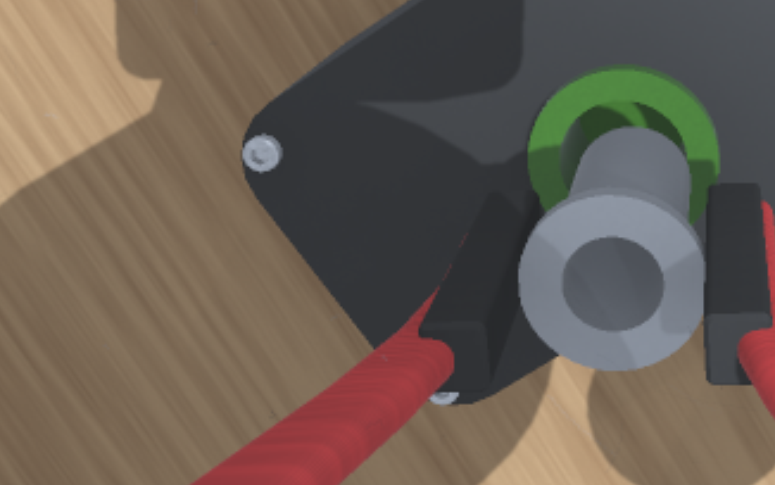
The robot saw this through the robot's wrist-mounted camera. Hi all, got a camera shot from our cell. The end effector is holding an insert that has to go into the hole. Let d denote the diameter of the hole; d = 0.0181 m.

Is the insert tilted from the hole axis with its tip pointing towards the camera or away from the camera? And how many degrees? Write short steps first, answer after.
If it were straight, the insert would be seen about 25° from end-on
It's seen about 25° from end-on
Its tail end leans 25 - 25 = 0°
Answer: 0°

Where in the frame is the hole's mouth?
[623, 161]

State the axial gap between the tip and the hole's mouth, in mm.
3.6 mm

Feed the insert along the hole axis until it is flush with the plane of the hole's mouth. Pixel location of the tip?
[635, 169]
